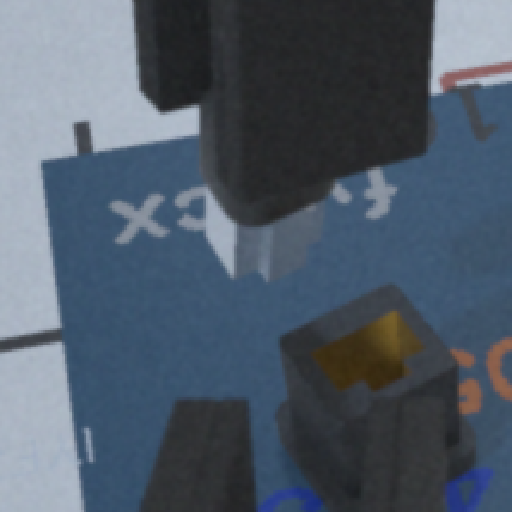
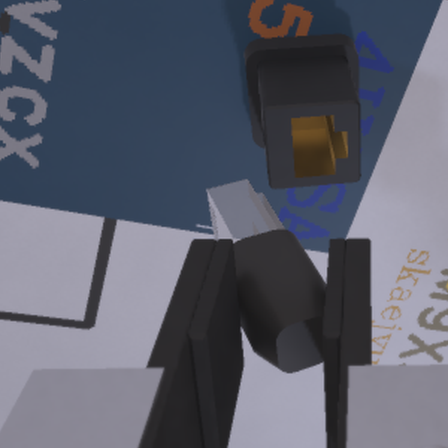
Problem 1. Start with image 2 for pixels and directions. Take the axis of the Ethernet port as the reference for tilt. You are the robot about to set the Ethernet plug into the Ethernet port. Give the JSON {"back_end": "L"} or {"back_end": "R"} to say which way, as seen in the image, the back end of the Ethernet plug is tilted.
{"back_end": "R"}

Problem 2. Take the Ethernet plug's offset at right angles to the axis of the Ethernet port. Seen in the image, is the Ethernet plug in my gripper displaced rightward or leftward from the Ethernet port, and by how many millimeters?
Leftward, 15 mm

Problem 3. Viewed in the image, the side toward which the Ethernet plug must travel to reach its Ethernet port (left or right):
Right

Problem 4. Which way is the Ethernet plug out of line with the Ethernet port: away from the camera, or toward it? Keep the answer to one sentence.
It is out of line away from the camera.

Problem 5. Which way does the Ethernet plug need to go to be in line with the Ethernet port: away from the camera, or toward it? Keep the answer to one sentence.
It needs to go toward the camera.

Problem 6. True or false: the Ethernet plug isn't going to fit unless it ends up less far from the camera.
True
